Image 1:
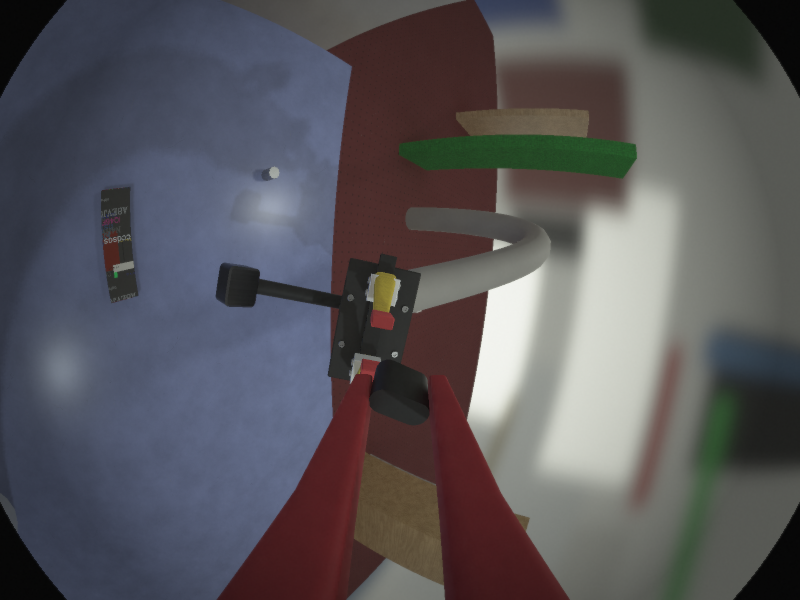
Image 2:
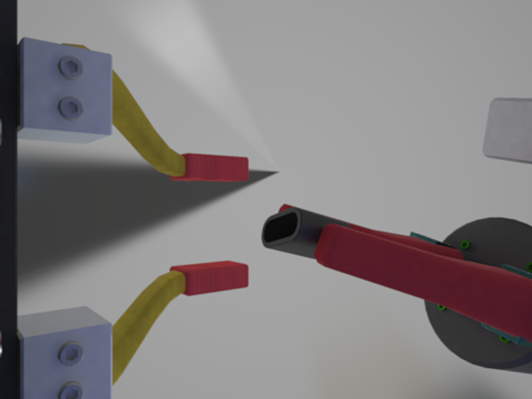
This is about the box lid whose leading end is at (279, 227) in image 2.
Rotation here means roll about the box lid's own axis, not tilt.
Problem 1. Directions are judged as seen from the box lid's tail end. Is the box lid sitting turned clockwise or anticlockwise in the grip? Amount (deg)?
26.1 degrees clockwise
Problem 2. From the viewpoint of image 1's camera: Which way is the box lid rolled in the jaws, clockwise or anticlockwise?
clockwise
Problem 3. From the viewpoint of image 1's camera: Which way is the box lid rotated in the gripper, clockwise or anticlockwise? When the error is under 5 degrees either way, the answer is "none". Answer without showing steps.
clockwise
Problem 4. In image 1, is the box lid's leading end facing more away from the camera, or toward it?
away
